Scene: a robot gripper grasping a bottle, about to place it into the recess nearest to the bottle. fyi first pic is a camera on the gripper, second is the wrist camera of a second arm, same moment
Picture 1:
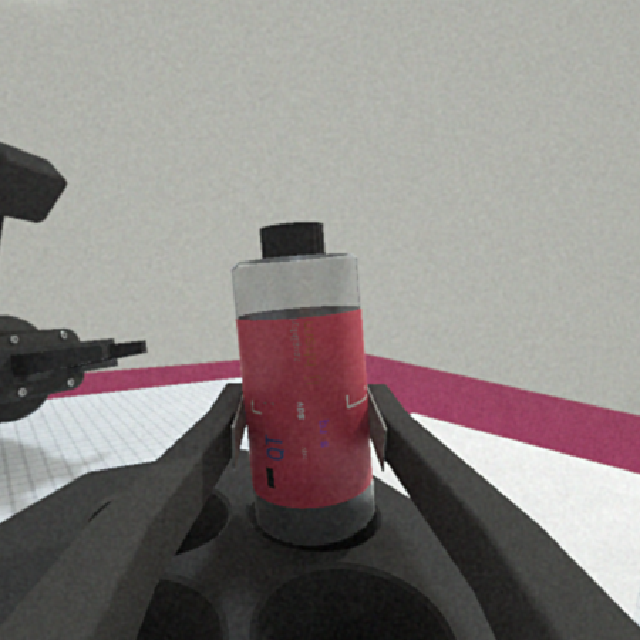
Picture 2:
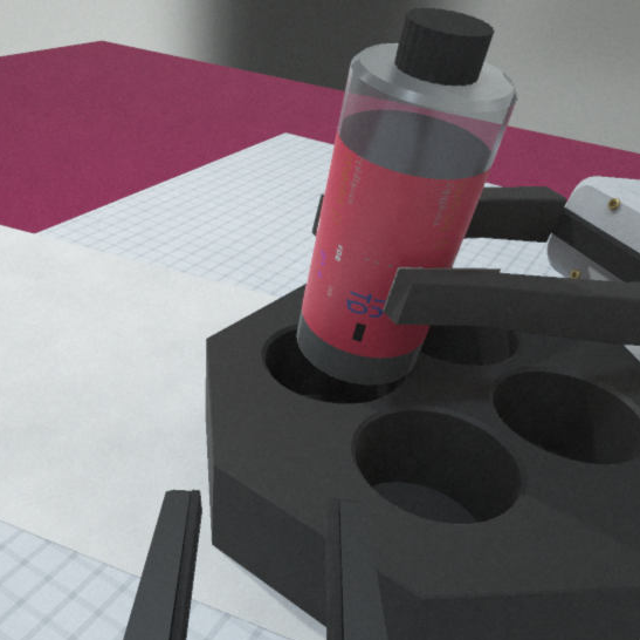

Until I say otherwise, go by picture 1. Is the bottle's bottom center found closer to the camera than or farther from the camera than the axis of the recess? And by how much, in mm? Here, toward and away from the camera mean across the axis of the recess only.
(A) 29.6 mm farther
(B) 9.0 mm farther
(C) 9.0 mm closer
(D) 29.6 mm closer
C
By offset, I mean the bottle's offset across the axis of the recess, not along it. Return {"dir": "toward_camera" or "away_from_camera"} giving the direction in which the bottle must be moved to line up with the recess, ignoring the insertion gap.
{"dir": "away_from_camera"}
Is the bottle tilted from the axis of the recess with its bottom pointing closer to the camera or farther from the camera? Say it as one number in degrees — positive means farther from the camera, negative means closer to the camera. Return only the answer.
1
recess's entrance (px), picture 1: (313, 509)
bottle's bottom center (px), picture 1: (315, 511)
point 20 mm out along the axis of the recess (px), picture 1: (315, 464)
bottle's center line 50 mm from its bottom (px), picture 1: (305, 391)
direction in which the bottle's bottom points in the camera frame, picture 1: [0.08, 0.99, 0.12]
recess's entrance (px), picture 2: (333, 359)
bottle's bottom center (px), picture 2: (355, 346)
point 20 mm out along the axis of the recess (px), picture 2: (341, 314)
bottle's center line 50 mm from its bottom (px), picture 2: (388, 233)
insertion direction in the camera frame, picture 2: [-0.06, 0.77, 0.63]
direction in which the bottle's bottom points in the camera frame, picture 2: [-0.11, 0.68, 0.72]
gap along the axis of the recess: 4.2 mm
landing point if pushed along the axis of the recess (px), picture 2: (353, 355)
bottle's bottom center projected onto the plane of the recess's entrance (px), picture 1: (314, 521)
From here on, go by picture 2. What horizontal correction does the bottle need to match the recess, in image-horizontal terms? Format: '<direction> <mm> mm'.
left 7.6 mm
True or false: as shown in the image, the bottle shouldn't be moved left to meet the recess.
False
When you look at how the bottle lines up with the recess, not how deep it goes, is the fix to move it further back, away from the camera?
No
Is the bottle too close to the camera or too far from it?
Too far
